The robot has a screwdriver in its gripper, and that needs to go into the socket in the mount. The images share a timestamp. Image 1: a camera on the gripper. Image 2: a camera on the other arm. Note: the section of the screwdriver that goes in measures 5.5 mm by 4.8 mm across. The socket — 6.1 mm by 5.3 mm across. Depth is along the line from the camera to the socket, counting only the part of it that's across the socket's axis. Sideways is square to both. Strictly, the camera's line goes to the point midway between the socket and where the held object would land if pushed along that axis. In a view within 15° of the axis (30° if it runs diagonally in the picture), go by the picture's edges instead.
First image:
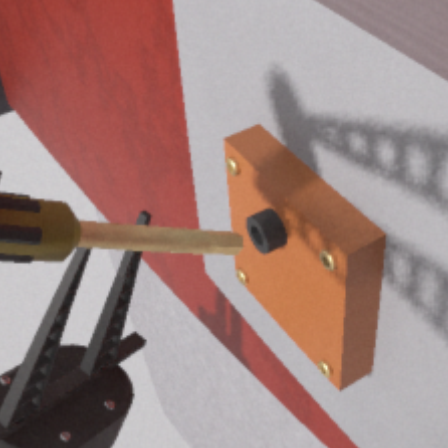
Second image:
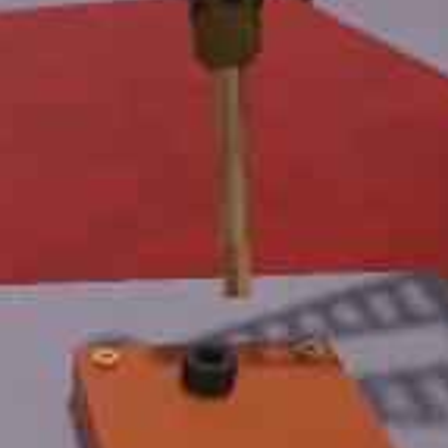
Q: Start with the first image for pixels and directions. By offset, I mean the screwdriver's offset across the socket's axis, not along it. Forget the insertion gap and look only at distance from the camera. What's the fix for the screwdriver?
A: Move it away from the camera.

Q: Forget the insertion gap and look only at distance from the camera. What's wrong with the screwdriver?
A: Too close to the camera.

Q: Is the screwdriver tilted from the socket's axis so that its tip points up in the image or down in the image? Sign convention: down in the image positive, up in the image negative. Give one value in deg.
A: 21.5

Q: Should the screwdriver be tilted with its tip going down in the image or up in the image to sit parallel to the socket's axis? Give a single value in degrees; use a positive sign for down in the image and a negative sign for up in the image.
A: -21.5

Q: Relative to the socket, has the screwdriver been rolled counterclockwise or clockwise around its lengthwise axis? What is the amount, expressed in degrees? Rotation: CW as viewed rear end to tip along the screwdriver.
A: Unclear from this view: somewhere between 34.0° clockwise and 6.0° counterclockwise. A closer look or another angle would help.

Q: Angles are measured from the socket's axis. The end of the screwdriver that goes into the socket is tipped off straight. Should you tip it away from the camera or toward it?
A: toward

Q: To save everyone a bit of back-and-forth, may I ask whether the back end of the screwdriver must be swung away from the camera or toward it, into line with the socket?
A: Away
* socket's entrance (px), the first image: (256, 235)
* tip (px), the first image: (237, 243)
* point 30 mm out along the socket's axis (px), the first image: (149, 285)
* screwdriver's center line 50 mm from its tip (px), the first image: (38, 229)
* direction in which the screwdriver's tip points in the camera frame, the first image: [0.76, 0.20, 0.62]
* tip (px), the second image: (237, 297)
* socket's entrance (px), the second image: (210, 356)
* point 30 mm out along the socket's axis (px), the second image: (234, 211)
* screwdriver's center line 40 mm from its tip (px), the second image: (229, 81)
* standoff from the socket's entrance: 8.7 mm
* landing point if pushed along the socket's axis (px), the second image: (231, 335)
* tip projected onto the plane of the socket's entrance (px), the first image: (268, 228)

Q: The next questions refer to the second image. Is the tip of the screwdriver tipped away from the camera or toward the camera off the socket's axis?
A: toward

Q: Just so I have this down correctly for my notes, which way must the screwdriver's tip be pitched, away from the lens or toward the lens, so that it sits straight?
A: Away
